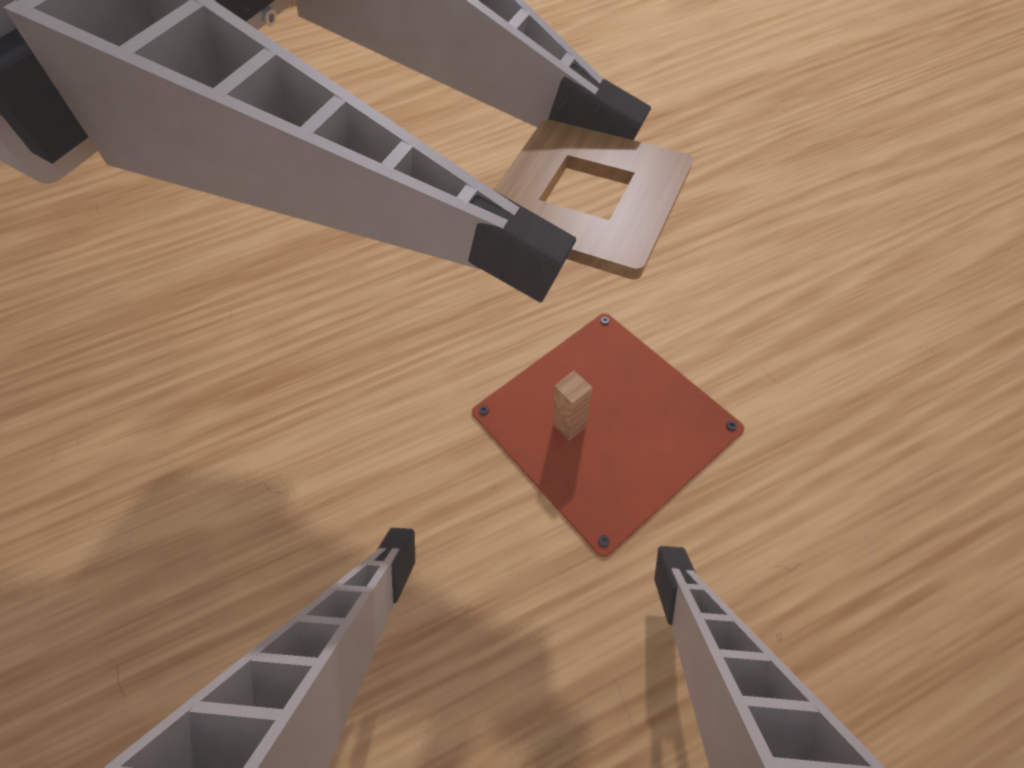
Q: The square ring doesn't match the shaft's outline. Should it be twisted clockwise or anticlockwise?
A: clockwise
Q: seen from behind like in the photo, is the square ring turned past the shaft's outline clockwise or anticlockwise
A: anticlockwise
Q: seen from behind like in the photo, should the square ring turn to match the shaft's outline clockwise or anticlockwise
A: clockwise
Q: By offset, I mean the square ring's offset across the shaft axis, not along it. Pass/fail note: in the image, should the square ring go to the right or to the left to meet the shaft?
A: To the right
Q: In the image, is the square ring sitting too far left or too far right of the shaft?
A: Left
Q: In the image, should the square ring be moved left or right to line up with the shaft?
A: Right
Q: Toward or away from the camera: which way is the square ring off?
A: Away from the camera
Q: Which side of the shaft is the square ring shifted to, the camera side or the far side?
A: The far side, 4.6 mm.
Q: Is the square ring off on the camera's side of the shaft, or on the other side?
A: the other side
